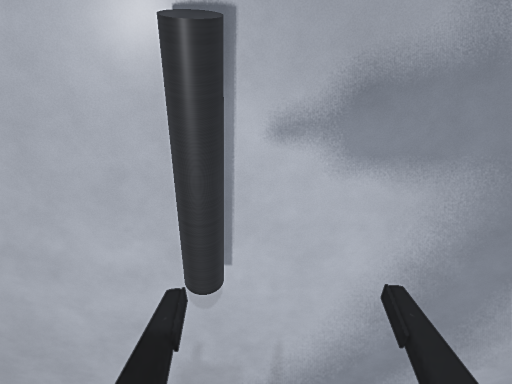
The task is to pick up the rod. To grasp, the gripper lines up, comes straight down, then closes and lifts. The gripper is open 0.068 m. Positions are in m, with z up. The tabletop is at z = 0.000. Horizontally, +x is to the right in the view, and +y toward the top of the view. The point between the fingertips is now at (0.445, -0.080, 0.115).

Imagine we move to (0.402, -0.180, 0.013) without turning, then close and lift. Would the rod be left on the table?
No
